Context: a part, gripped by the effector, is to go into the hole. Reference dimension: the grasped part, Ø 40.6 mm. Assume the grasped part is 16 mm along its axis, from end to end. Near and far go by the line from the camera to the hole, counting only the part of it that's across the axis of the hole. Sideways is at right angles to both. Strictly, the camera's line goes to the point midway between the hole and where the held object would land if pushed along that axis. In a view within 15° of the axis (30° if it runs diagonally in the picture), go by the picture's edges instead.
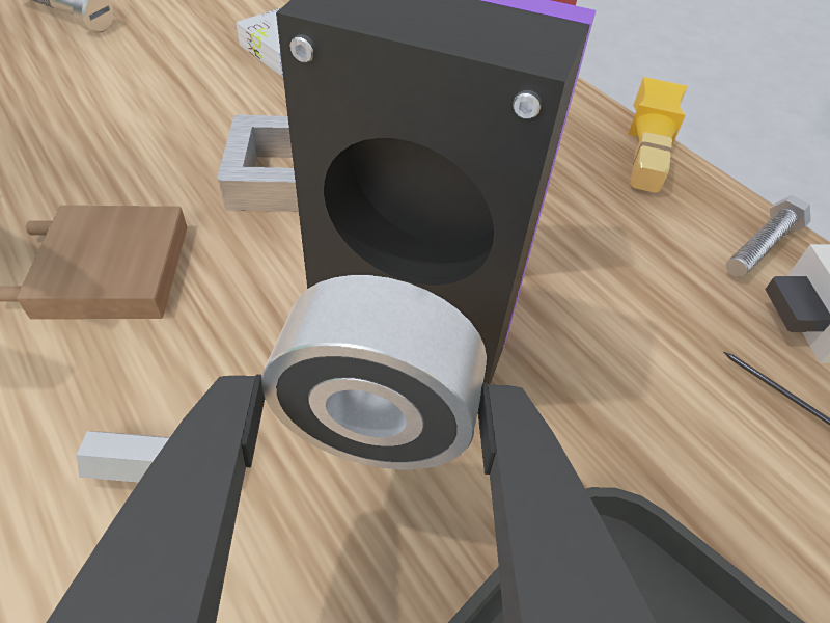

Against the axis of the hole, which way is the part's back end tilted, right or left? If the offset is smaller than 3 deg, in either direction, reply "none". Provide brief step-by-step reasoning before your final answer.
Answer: Leading end at (386, 347)
10 mm back along its center line: (373, 387)
If it were straight, that would be at (366, 386)
The difference has a component of 7.1 px right
At about 5.2 px/mm, that's 7.1 / 5.2 = 1.4 mm
Its back end leans asin(1.4 / 10) = 8° that way, so its leading end points left
Final answer: right
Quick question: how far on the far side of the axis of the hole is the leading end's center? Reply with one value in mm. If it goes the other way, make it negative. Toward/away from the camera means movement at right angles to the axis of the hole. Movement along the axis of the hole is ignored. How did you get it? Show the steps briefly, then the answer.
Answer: Leading end at (386, 347), hole at (406, 218)
Gap along the axis ≈ 31.4 mm
Pushed straight in, it lands at (437, 247)
Its miss has a component of 10.0 px to the far side
Scale that way ≈ 3.07 px/mm
Offset = 10.0 / 3.07 = 3.3 mm
Final answer: 3.3
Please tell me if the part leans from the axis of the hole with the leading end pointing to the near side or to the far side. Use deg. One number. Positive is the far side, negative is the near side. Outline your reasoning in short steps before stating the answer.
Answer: Leading end at (386, 347)
10 mm back along its center line: (373, 387)
If it were straight, that would be at (366, 386)
The difference has a component of 1.5 px to the near side
At about 2.65 px/mm, that's 1.5 / 2.65 = 0.6 mm
Its back end leans asin(0.6 / 10) = 3° that way, so its leading end points to the far side
Final answer: 3
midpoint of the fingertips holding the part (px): (372, 390)
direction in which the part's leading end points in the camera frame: [0.21, -0.73, 0.65]
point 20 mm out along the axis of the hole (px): (371, 277)
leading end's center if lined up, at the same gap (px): (348, 316)
